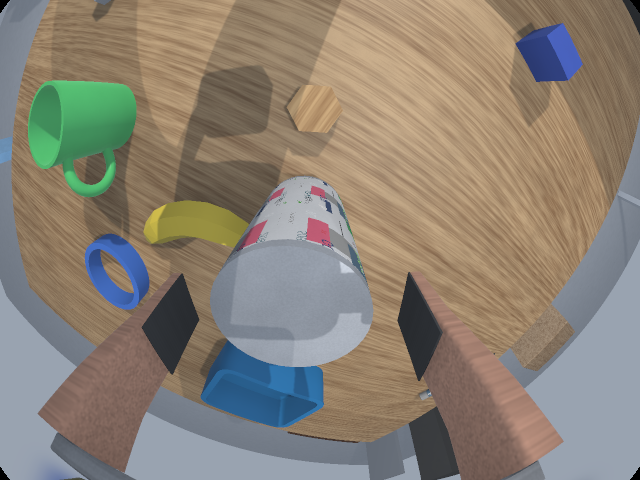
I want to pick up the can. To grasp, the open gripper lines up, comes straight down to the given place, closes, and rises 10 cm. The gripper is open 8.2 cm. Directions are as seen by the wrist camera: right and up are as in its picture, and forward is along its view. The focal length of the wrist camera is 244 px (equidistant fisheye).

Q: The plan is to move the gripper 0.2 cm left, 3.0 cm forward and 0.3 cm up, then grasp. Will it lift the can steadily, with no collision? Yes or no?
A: Yes
